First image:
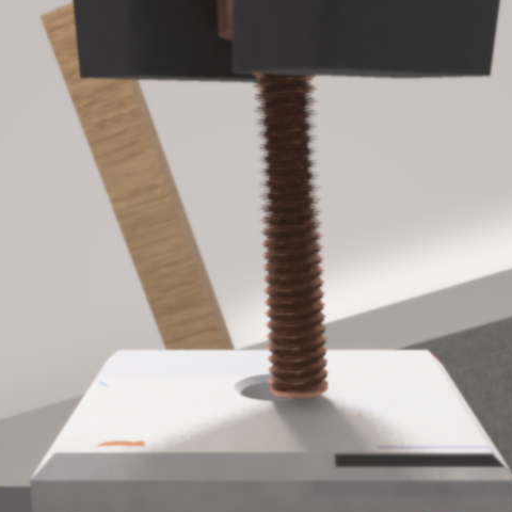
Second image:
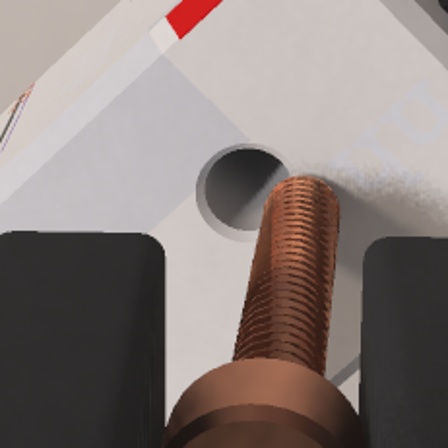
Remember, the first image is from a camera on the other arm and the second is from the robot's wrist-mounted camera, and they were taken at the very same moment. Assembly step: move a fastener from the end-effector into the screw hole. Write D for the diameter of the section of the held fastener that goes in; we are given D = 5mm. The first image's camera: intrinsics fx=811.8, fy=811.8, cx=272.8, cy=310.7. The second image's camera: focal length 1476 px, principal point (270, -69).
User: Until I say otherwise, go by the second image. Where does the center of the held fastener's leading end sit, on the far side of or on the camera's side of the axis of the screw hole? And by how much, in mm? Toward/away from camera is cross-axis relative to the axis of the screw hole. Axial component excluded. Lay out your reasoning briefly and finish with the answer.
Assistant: The second image: leading end at (302, 209), screw hole at (248, 193)
The first image: leading end at (299, 390), screw hole at (274, 386)
Let g be the gap along the axis, d the offset away from the second image's camera, and s the offset to the right in the second image
s ≈ 3.5 mm
In the second image it looks 0.9 mm out along the axis: 0.4 g + 0.92 d - 0.04 s = 0.9
In the first image it looks -0.3 mm out along the axis: 0.94 g - 0.24 d - 0.23 s = -0.3
Solving: g = 0.7 mm, d = 0.8 mm
So: far side, 0.8 mm
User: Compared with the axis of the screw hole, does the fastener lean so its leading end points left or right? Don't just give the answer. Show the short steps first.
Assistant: Leading end at (302, 209)
20 mm back along its center line: (278, 364)
If it were straight, that would be at (309, 368)
The difference has a component of 31.1 px left
At about 19.28 px/mm, that's 31.1 / 19.28 = 1.6 mm
Its tail end leans asin(1.6 / 20) = 5° that way, so its leading end points right
So: right
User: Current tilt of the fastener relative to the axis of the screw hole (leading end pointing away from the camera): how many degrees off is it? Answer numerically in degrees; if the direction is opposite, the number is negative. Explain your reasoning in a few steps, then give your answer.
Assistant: If it were straight, the fastener would be seen about 24° from end-on
It's seen about 24° from end-on
Its tail end leans 24 - 24 = 0°
So: 0
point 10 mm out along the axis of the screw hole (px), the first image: (274, 272)
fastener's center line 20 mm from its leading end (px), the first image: (287, 141)
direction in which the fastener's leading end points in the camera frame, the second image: [0.08, -0.22, 0.97]
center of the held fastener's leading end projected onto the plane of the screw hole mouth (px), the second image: (302, 204)
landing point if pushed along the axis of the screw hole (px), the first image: (299, 399)
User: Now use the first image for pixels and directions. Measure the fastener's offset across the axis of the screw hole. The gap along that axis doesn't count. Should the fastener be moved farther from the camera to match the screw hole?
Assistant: Yes
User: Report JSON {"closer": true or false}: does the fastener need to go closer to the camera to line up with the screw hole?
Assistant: {"closer": false}
